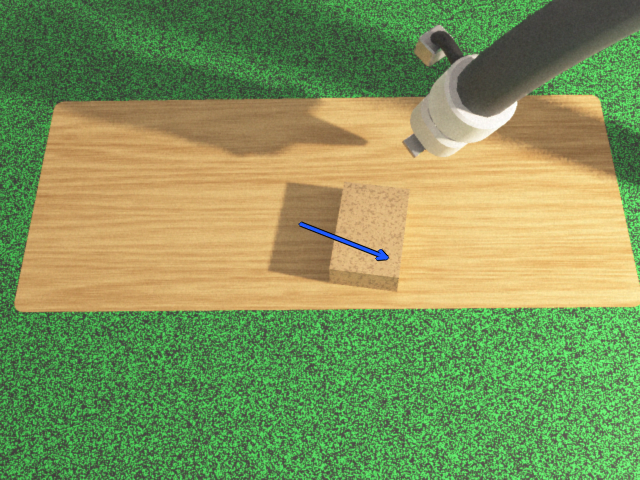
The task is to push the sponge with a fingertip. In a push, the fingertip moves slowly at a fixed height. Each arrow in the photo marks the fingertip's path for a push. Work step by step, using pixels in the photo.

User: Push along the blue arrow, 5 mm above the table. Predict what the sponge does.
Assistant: Center of mass: (370, 235)
Path: (300, 224) to (386, 257)
Looking along the push, its line passes 11 mm right of the center of mass.
Pushing on the right turns it counterclockwise.
Answer: It slides, and turns counterclockwise by about 35° (seen from above).
